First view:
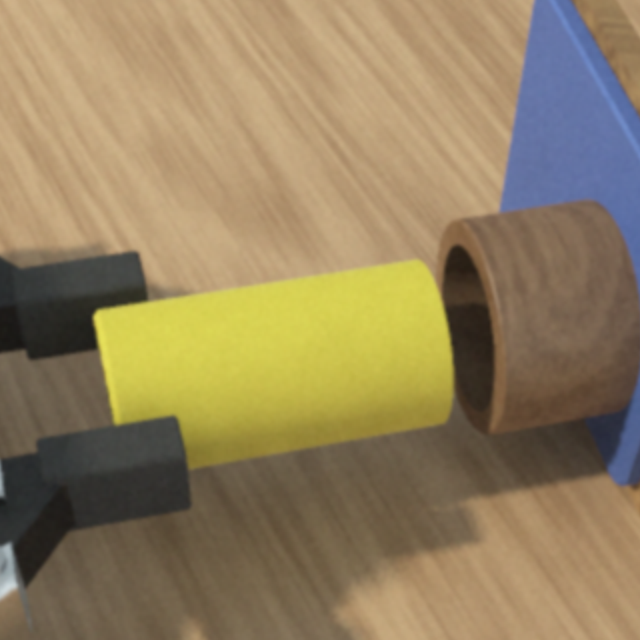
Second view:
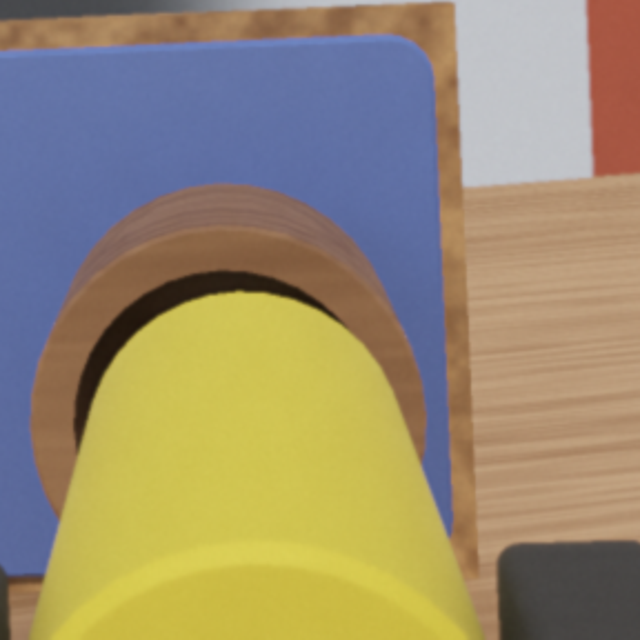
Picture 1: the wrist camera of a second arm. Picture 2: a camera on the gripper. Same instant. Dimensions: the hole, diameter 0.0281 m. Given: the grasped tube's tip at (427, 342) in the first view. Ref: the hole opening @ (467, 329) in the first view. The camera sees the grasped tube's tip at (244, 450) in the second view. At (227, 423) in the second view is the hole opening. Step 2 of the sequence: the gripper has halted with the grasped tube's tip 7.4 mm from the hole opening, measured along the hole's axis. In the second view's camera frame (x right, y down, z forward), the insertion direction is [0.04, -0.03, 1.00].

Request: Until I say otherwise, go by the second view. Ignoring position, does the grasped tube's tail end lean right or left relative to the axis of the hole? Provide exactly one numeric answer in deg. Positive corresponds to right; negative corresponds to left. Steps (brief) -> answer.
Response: Leading end at (244, 450)
30 mm back along its center line: (252, 608)
If it were straight, that would be at (252, 608)
The difference has a component of 0.0 px right
At about 15.21 px/mm, that's 0.0 / 15.21 = 0.0 mm
Its tail end leans asin(0.0 / 30) = 0° that way
So: 0
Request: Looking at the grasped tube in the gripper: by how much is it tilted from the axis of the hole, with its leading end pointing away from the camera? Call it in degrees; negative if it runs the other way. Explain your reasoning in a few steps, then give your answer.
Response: Leading end at (244, 450)
30 mm back along its center line: (252, 608)
If it were straight, that would be at (252, 608)
The difference has a component of 0.0 px closer to the camera
At about 15.02 px/mm, that's 0.0 / 15.02 = 0.0 mm
Its tail end leans asin(0.0 / 30) = 0° that way
So: 0
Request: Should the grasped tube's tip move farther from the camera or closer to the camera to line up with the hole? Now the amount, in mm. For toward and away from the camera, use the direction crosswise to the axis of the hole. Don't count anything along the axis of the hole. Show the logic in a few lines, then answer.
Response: The second view: leading end at (244, 450), hole at (227, 423)
The first view: leading end at (427, 342), hole at (467, 329)
Let g be the gap along the axis, d the offset away from the second view's camera, and s the offset to the right in the second view
s ≈ 1.5 mm
In the second view it looks 2.2 mm out along the axis: 0.31 g + 0.95 d - 0.02 s = 2.2
In the first view it looks 6.8 mm out along the axis: 0.96 g + 0.21 d - 0.18 s = 6.8
Solving: g = 7.4 mm, d = -0.1 mm
So: 0.1 mm farther
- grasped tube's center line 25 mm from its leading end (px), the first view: (280, 367)
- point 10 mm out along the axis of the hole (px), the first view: (410, 338)
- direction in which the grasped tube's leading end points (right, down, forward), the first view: [0.97, -0.18, 0.15]
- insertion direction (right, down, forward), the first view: [0.97, -0.18, 0.15]
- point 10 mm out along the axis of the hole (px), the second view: (227, 462)
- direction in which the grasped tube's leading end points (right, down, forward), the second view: [0.04, -0.03, 1.00]
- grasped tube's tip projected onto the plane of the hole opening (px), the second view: (243, 422)
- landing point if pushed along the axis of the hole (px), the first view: (470, 335)
